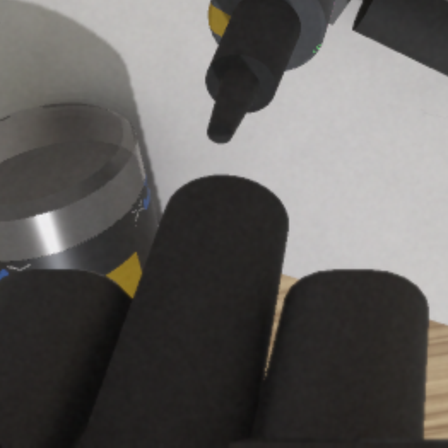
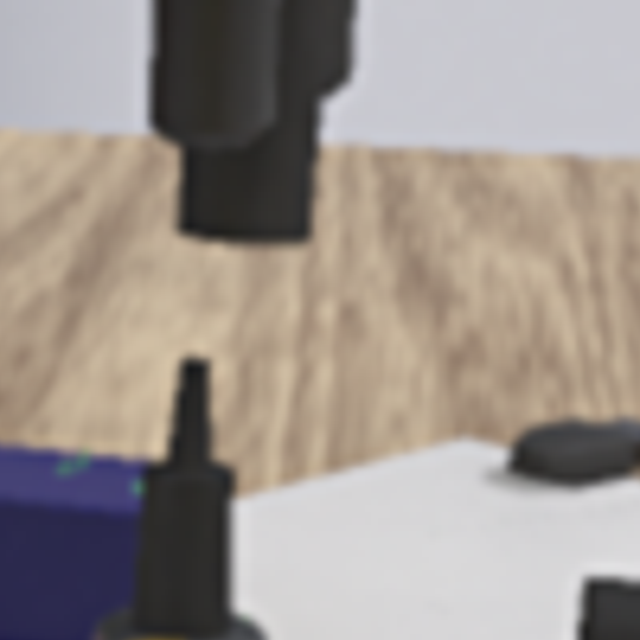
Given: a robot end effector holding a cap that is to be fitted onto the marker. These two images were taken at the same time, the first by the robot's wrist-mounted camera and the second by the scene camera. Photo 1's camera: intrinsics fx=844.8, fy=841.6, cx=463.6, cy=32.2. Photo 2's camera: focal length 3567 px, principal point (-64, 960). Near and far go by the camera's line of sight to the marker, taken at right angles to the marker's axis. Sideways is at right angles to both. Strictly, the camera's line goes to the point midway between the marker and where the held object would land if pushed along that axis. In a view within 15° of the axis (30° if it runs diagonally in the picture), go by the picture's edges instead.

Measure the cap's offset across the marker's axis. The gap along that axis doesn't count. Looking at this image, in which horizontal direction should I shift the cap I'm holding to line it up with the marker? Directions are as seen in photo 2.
To the left.

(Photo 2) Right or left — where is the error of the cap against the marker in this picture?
Right

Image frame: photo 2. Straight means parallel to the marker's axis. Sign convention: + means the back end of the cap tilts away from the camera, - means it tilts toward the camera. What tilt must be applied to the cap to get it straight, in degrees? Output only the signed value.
-3

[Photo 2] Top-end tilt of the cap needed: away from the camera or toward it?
The top end needs tilting 3° toward the camera.

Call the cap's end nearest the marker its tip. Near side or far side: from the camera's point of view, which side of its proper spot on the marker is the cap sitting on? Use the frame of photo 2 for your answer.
Far side
